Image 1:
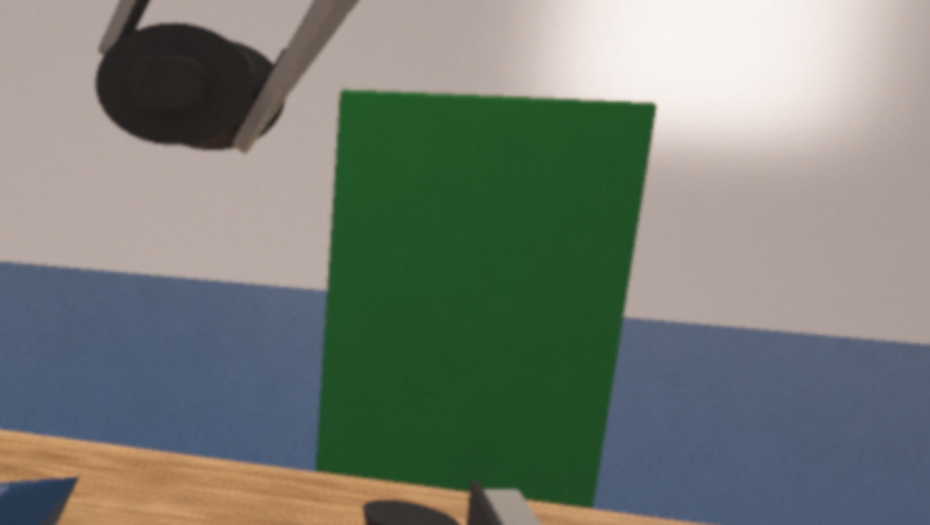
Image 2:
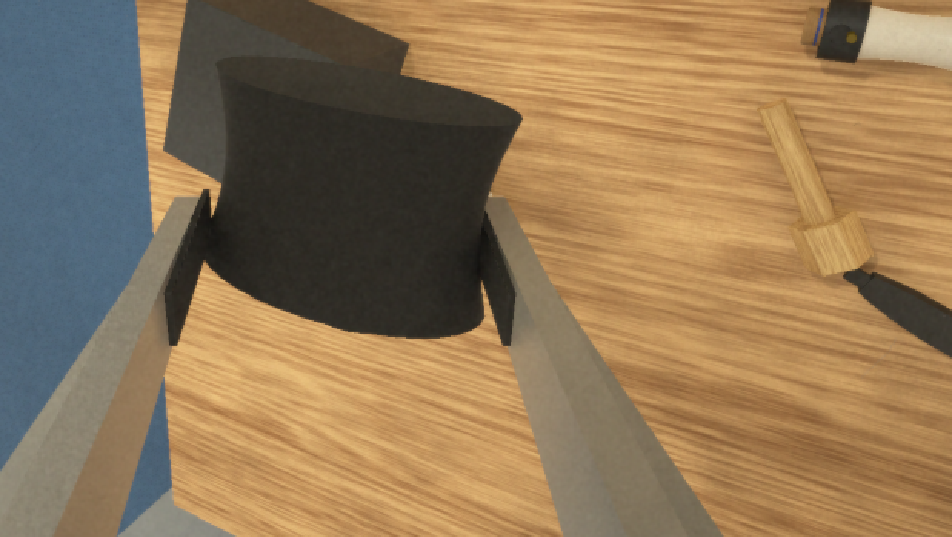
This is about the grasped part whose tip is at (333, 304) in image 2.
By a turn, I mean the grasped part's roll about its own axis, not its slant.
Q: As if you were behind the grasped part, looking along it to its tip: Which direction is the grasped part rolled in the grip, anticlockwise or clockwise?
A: clockwise

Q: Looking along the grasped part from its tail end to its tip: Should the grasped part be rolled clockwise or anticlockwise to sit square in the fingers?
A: anticlockwise

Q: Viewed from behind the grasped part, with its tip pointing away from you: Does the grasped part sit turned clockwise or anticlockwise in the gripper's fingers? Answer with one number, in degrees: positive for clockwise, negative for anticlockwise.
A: 30

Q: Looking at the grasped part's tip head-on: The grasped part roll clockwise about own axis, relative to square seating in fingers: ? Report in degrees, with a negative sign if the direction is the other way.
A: -30
